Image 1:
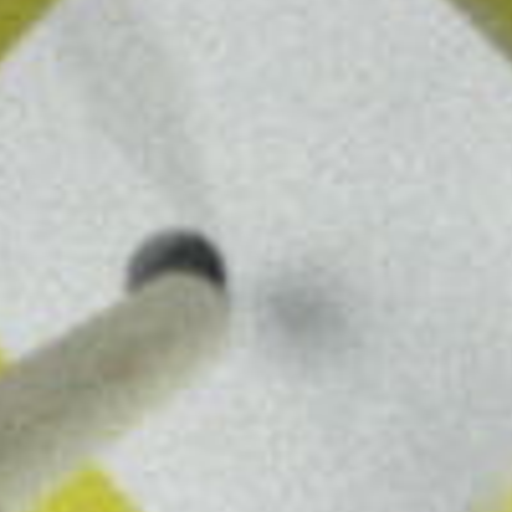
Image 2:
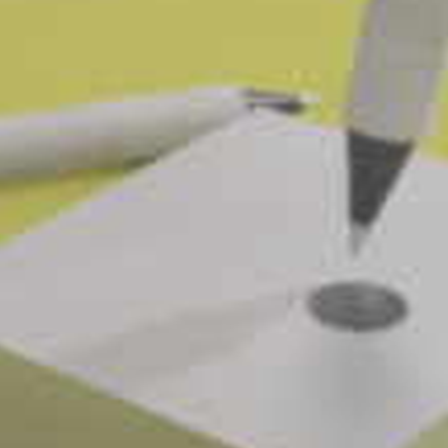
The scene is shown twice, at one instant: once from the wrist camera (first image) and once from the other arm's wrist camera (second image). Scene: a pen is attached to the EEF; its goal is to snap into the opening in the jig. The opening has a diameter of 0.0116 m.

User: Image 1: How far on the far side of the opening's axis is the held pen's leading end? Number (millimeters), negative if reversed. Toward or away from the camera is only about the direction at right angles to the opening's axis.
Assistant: -7.1

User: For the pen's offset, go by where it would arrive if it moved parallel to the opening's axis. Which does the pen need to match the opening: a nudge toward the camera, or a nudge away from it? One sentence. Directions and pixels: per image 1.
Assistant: It needs a nudge away from the camera.

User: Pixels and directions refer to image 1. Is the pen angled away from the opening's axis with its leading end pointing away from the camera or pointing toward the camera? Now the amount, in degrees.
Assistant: Away, 3°

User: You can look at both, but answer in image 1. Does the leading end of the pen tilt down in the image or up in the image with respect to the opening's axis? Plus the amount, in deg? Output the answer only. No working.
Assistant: Up, 11°

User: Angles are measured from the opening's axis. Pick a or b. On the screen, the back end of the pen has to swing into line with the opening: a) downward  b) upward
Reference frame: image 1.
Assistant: b

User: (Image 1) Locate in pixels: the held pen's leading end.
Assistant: [229, 292]

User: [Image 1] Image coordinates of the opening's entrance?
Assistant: [175, 283]

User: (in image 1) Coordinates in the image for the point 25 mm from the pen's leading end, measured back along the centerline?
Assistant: [149, 346]

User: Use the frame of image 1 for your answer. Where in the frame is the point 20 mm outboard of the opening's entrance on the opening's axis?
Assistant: [97, 284]

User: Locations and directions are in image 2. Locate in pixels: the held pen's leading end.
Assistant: [353, 252]

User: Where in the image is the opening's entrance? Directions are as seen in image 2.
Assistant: [357, 306]

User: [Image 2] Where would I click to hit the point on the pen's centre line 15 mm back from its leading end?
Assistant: [382, 129]

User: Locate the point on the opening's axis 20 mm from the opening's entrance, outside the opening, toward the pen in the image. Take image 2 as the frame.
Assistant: [366, 142]

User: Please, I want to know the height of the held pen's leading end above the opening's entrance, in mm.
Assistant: 3.0 mm

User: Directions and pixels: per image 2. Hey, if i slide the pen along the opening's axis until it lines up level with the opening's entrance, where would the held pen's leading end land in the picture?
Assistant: [352, 275]

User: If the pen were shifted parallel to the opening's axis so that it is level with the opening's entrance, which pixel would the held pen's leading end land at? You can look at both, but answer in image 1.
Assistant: [239, 292]

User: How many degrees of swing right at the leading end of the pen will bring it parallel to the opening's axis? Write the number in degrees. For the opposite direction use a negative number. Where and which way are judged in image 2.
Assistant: +10
